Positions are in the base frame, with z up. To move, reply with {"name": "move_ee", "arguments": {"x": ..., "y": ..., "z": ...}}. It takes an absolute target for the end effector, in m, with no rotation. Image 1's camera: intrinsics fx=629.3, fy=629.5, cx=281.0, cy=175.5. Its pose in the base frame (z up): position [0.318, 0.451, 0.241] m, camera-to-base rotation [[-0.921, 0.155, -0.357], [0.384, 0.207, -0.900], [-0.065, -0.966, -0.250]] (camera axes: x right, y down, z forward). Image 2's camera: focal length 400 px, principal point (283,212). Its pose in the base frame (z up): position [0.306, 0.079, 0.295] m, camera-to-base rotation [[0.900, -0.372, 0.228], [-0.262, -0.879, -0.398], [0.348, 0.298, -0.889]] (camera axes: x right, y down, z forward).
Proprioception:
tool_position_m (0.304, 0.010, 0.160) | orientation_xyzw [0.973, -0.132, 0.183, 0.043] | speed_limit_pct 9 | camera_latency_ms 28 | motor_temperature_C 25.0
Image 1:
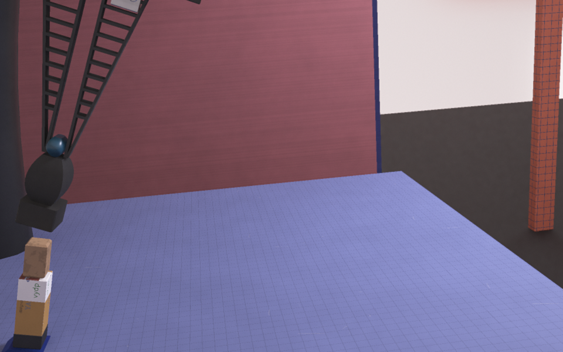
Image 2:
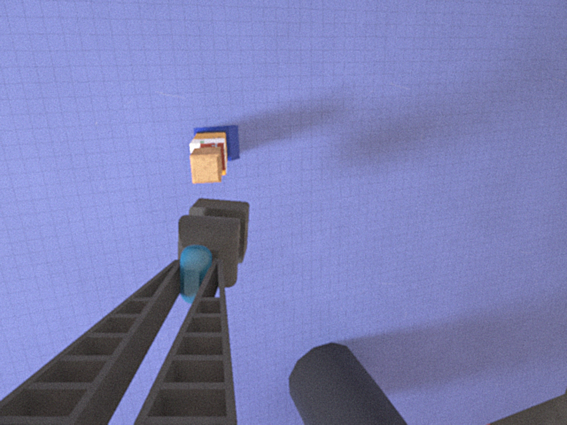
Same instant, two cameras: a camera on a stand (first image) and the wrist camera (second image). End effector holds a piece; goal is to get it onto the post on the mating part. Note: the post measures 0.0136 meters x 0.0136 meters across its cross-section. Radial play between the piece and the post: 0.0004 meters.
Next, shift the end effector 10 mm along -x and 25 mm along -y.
{"name": "move_ee", "arguments": {"x": 0.294, "y": -0.015, "z": 0.160}}
